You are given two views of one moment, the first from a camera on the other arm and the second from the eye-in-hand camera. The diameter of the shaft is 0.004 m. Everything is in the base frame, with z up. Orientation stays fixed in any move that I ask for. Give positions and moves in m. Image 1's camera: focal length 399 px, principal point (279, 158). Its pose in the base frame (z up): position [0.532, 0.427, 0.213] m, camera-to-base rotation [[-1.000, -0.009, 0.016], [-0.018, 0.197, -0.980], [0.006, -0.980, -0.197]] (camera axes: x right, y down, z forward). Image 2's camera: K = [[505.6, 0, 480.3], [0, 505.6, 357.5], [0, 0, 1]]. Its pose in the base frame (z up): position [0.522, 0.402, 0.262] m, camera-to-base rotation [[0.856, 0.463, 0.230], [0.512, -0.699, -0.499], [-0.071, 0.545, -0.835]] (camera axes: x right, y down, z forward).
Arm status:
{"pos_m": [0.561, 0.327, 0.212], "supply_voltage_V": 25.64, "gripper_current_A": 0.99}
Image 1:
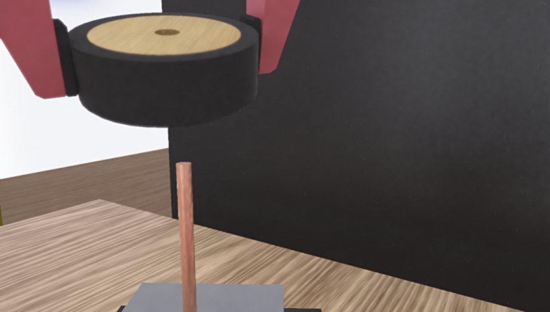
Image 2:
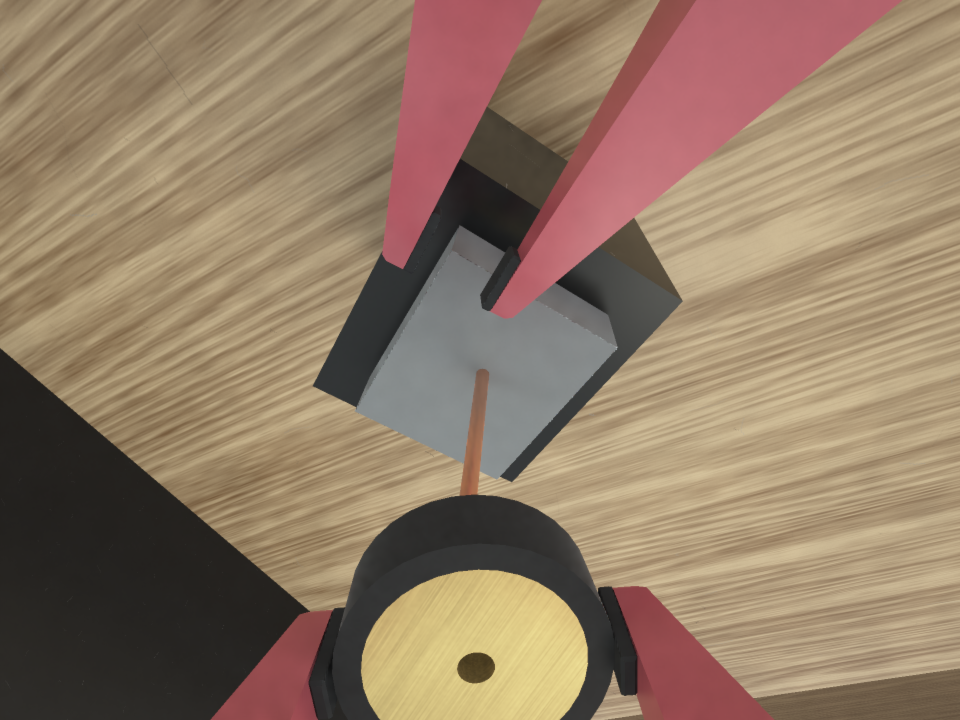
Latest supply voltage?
25.64 V
